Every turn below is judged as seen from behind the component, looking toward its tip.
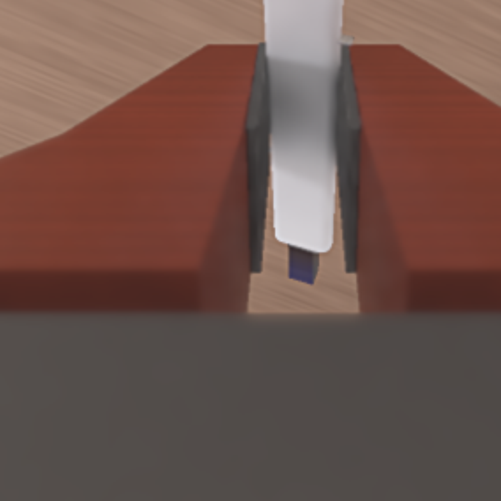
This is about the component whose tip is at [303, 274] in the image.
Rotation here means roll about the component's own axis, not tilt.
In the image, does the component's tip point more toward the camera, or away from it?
Away
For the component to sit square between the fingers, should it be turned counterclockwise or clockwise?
Counterclockwise
